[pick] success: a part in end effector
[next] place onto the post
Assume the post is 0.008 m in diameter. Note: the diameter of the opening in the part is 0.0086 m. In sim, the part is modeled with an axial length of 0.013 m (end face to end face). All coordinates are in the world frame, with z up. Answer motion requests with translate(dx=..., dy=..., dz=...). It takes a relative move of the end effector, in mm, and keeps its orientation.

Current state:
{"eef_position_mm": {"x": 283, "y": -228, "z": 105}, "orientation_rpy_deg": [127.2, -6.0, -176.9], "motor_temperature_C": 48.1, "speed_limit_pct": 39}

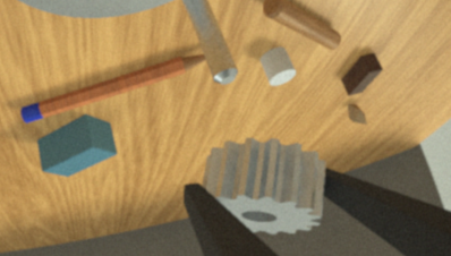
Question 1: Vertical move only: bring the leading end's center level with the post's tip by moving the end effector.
translate(dx=0, dy=0, dz=-32)
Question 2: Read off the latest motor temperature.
48.1 C
